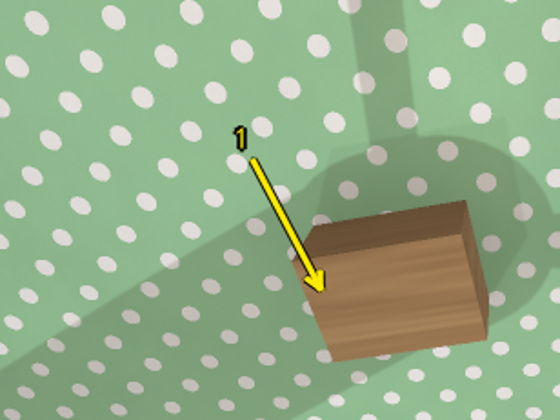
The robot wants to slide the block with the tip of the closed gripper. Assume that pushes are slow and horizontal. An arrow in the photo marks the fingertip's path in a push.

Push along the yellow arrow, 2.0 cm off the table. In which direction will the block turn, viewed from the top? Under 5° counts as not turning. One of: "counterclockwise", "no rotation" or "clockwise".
counterclockwise

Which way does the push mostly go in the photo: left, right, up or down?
down

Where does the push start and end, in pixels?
From (253, 160) to (320, 288)
